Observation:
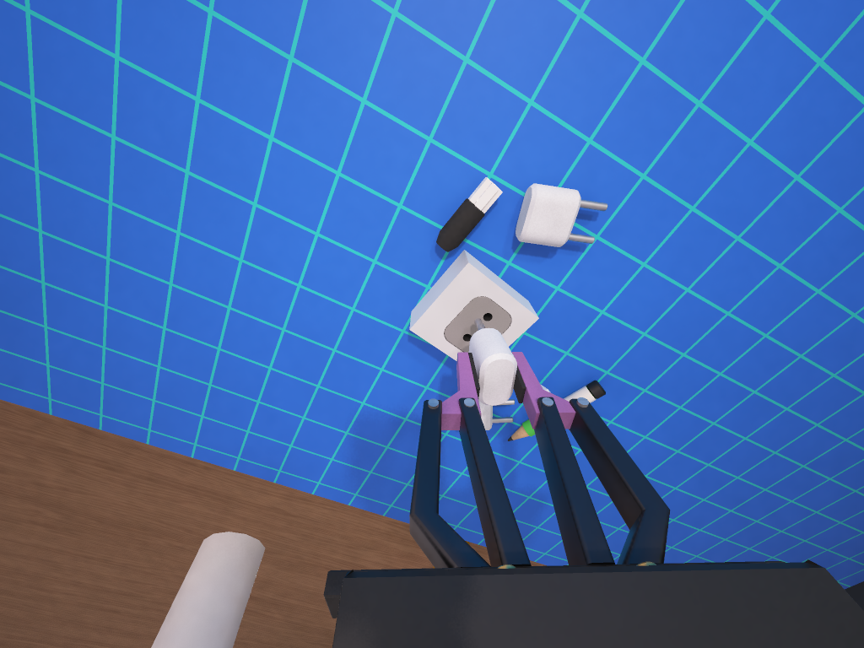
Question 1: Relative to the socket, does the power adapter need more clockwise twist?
Yes.

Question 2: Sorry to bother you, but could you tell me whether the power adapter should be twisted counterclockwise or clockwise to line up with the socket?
Clockwise

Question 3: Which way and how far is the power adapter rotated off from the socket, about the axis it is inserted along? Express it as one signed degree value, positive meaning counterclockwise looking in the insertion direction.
+38°

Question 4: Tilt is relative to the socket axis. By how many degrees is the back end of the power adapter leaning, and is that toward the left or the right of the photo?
6°, toward the right.

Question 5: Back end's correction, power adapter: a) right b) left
b

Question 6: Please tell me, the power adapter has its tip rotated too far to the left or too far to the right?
Too far to the left.

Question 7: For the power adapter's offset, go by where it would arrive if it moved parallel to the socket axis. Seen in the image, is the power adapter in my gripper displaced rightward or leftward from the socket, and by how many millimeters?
Leftward, 2 mm

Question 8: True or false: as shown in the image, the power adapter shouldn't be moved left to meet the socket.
True

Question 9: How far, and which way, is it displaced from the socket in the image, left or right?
2 mm left
